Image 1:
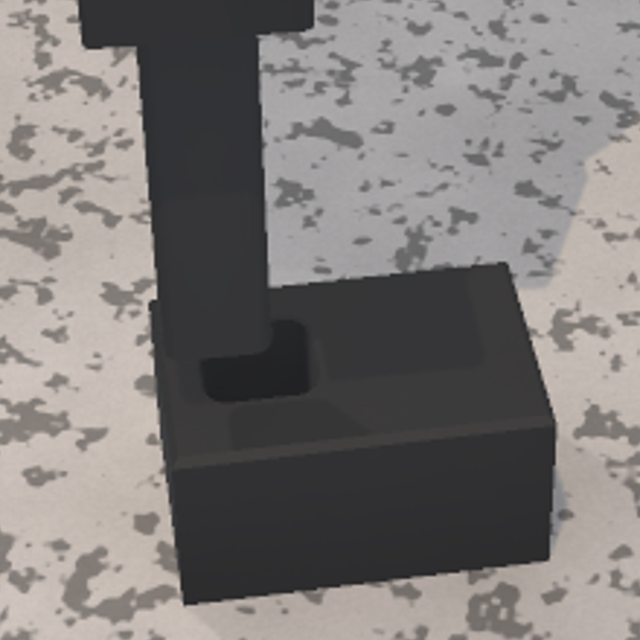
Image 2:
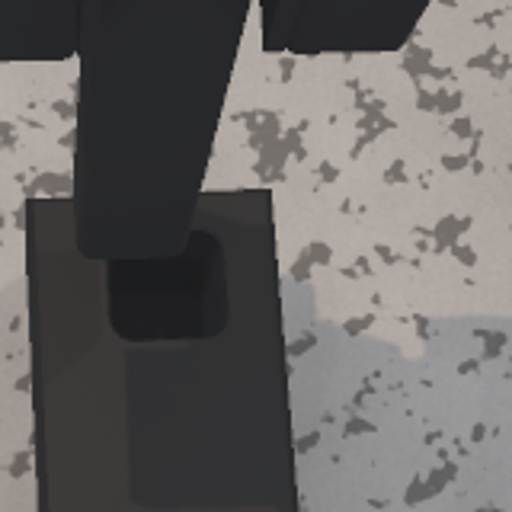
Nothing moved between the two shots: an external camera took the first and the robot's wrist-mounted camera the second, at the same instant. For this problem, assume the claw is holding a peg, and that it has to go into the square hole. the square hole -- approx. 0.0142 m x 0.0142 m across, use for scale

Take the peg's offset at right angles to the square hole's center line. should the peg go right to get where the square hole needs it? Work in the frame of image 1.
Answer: yes
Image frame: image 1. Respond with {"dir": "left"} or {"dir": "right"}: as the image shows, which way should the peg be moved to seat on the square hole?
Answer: {"dir": "right"}
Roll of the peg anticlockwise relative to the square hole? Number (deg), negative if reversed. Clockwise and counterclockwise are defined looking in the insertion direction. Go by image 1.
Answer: -1
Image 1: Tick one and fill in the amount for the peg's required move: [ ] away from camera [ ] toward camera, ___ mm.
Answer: Away from camera, 5.4 mm
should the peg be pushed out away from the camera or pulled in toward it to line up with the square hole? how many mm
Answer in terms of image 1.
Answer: pushed out away from the camera, 5.4 mm
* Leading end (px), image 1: [214, 321]
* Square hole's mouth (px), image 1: [256, 358]
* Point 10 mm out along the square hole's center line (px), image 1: [253, 298]
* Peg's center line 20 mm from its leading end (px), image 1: [205, 192]
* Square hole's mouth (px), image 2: [166, 283]
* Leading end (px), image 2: [129, 206]
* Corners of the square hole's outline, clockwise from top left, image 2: [106, 232], [219, 227], [227, 335], [112, 340]
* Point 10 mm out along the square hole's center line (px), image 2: [174, 252]
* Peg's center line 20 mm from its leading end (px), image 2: [142, 127]
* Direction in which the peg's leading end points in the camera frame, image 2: [0.00, 0.21, 0.98]
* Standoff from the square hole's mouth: 1.15 cm
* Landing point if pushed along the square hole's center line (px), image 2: [123, 244]
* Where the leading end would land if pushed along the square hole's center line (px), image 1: [218, 390]
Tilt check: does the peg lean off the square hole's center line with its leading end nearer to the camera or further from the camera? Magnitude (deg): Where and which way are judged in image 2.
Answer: 0°
